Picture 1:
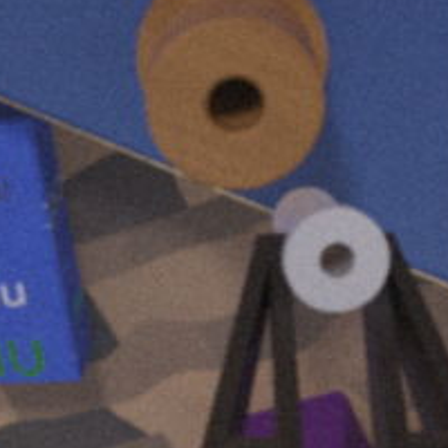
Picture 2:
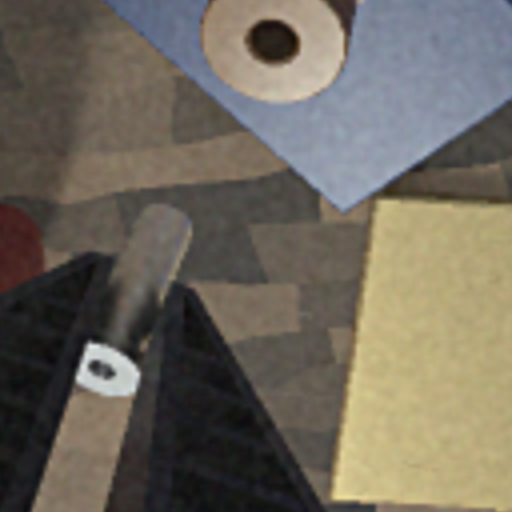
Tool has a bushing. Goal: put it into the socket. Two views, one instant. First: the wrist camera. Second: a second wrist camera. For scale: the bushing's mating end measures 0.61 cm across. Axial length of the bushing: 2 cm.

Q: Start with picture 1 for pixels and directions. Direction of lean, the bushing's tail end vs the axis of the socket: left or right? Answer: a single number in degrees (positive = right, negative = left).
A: +4
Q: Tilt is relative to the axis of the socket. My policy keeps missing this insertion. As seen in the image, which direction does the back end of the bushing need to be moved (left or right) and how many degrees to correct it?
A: Left, 4 degrees
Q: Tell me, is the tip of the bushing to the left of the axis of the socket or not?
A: No
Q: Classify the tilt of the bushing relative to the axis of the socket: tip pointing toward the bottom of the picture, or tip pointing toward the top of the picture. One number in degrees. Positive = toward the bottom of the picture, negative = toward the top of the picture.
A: +10
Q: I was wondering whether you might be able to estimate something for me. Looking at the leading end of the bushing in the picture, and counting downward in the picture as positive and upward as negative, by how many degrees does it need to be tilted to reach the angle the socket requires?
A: -10°
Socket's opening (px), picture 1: [235, 106]
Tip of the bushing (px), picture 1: [306, 221]
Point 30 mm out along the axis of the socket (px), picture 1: [240, 186]
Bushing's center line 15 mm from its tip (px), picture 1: [329, 249]
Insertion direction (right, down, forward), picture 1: [-0.11, -0.29, 0.95]
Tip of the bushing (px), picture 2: [166, 223]
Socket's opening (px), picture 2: [272, 42]
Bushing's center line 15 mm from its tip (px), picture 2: [118, 331]
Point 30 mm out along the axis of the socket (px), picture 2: [233, 180]
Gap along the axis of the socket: 40.8 mm
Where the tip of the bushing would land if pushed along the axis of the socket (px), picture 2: [232, 27]
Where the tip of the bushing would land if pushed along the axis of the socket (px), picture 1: [286, 105]
